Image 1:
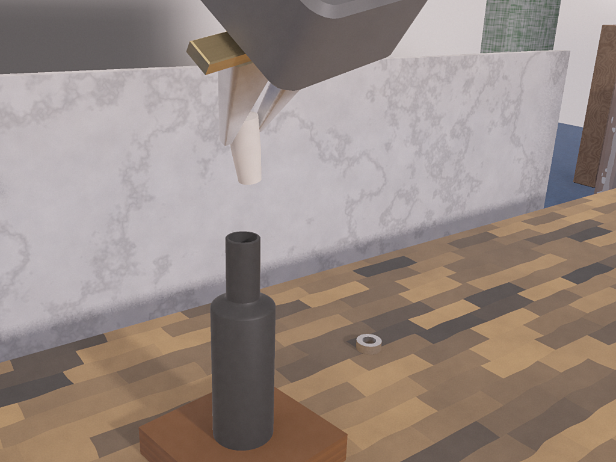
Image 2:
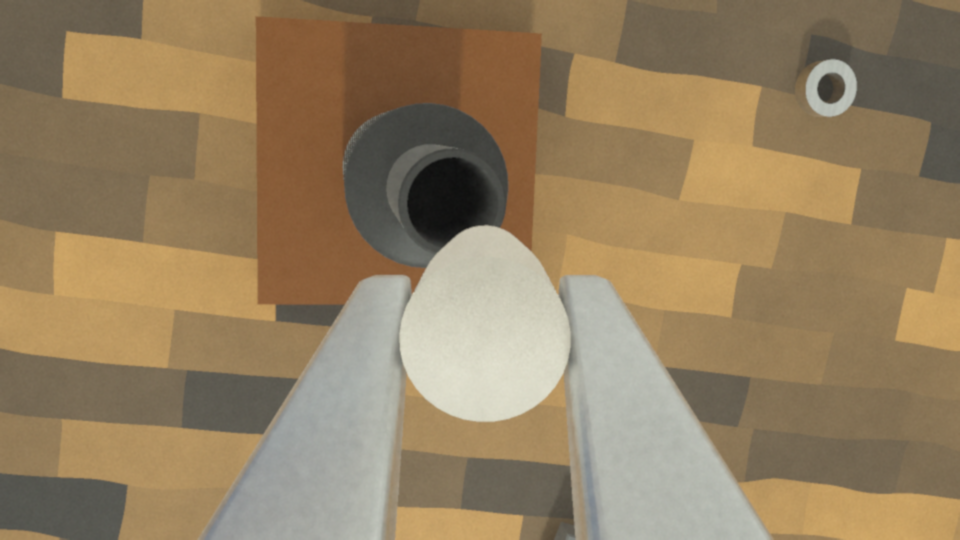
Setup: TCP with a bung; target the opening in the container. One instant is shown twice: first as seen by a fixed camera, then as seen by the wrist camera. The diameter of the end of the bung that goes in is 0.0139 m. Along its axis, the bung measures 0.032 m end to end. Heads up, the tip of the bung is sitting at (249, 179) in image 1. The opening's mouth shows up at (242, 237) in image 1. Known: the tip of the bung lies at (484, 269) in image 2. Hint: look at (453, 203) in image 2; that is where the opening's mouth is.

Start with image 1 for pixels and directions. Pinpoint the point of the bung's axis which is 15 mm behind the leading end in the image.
(246, 150)
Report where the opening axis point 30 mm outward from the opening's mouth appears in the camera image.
(242, 179)
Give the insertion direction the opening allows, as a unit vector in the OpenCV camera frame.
[-0.04, 0.93, 0.35]
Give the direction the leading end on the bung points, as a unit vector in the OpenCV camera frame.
[0.07, 0.87, 0.48]
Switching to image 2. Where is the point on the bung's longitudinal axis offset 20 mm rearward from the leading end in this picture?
(485, 308)
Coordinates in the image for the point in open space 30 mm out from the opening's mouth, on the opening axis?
(486, 225)
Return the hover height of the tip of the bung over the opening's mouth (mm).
31.0
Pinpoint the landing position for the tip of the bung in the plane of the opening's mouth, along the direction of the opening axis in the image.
(451, 237)
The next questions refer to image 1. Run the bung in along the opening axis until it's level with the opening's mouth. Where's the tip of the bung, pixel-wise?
(249, 240)
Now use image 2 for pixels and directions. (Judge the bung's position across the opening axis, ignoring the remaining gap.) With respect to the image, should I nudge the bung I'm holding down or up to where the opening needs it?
up
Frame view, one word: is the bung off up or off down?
down
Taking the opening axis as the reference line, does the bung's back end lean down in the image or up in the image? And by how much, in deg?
1.3 degrees down
